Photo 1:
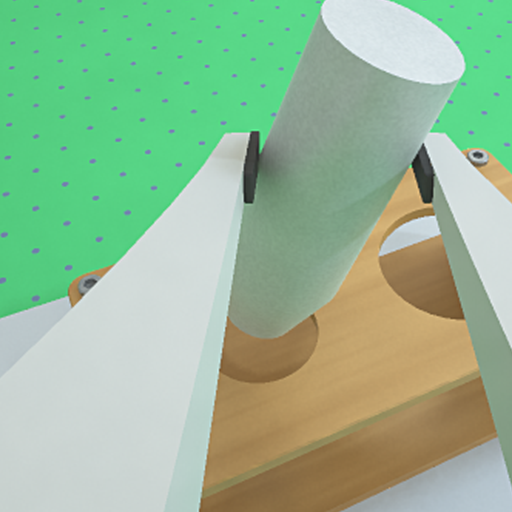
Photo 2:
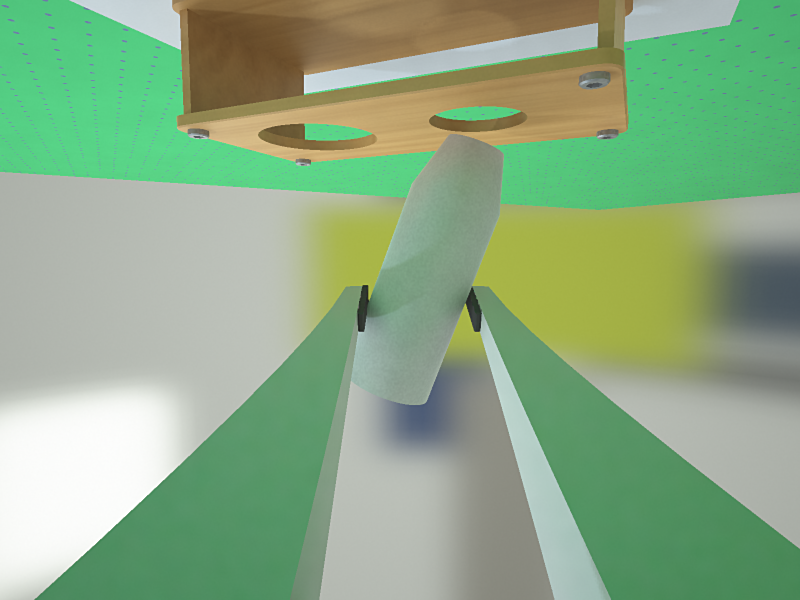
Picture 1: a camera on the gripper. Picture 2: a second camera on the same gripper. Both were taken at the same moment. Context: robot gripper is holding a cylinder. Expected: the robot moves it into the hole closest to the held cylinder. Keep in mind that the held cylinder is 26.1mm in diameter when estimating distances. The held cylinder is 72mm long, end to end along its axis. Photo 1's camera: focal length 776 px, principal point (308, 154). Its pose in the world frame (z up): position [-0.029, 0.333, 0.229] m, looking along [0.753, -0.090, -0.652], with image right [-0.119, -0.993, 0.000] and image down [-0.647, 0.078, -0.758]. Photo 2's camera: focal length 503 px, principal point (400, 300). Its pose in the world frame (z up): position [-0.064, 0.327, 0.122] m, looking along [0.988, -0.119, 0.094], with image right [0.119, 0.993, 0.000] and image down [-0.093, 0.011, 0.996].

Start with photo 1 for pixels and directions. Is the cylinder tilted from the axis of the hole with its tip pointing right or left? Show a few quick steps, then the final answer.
Tip at (259, 308)
50 mm back along its center line: (343, 137)
If it were straight, that would be at (247, 131)
The difference has a component of 96.5 px right
At about 5.52 px/mm, that's 96.5 / 5.52 = 17.5 mm
Its rear end leans asin(17.5 / 50) = 20° that way, so its tip points left
Final answer: left
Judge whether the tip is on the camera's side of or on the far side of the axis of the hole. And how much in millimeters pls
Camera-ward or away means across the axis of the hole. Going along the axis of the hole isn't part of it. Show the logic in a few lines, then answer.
Photo 1: tip at (259, 308), hole at (259, 331)
Photo 2: tip at (476, 145), hole at (477, 120)
Let g be the gap along the axis, d the offset away from photo 1's camera, and s the offset to the right in photo 1
s ≈ 0.2 mm
In photo 1 it looks 5.1 mm out along the axis: 0.6 g + 0.8 d = 5.1
In photo 2 it looks 6.6 mm out along the axis: 0.97 g + 0.24 d - 0.01 s = 6.6
Solving: g = 6.4 mm, d = 1.6 mm
Final answer: far side, 1.6 mm
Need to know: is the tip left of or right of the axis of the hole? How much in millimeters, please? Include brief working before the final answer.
Tip at (259, 308), hole at (259, 331)
Gap along the axis ≈ 6.3 mm
Pushed straight in, it lands at (260, 325)
Its miss has a component of 0.9 px right
Scale that way ≈ 4.46 px/mm
Offset = 0.9 / 4.46 = 0.2 mm
Final answer: right, 0.2 mm
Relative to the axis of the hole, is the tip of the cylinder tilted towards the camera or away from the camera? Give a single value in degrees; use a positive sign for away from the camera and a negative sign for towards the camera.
-1
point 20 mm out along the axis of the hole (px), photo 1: (256, 273)
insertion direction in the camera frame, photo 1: [0.00, 0.76, 0.65]
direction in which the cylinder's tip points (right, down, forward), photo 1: [-0.35, 0.74, 0.57]
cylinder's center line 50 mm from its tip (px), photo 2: (412, 313)
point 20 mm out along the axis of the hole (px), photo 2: (476, 195)
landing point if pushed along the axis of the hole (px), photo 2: (476, 122)
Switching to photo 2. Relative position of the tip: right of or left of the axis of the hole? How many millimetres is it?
left, 0.3 mm
